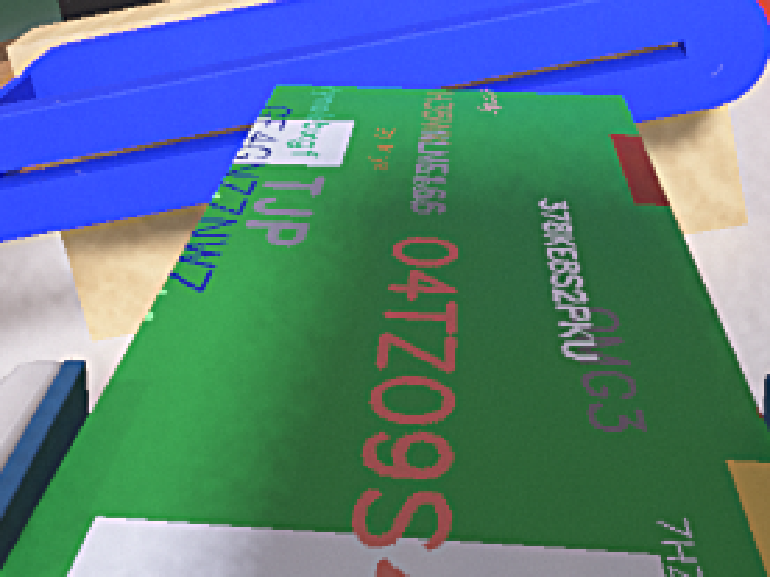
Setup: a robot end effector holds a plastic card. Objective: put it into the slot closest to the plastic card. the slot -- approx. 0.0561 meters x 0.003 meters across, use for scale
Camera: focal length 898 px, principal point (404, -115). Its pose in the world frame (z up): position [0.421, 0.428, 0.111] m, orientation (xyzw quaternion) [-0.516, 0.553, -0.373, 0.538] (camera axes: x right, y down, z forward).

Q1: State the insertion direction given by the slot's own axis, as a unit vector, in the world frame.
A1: [1.00, 0.08, 0.00]

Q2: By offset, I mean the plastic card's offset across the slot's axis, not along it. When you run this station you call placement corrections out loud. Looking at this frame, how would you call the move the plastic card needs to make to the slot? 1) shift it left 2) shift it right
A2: 2

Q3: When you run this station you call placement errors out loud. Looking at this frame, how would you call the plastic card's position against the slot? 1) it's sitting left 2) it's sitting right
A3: 1

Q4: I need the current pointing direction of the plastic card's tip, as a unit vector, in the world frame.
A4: [1.00, 0.04, -0.01]

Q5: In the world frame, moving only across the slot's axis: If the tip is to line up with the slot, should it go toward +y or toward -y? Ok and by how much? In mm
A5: -y, 10.0 mm

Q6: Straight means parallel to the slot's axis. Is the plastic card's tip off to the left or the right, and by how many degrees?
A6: The right, 2°

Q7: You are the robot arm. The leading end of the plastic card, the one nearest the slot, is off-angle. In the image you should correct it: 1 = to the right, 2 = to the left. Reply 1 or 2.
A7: 2

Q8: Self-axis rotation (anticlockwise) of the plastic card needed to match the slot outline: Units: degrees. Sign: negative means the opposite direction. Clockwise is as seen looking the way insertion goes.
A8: 12

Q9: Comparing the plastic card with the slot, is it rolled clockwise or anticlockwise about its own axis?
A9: clockwise
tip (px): (447, 92)
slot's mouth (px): (511, 82)
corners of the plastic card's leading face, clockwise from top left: (285, 84), (613, 94), (613, 100), (285, 89)
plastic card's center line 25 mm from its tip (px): (442, 165)
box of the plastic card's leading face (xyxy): [285, 84, 613, 100]
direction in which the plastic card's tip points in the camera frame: [0.07, -0.15, 0.99]
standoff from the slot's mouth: 3.5 mm
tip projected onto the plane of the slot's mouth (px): (447, 83)
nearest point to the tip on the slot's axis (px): (513, 90)
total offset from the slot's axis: 10.2 mm
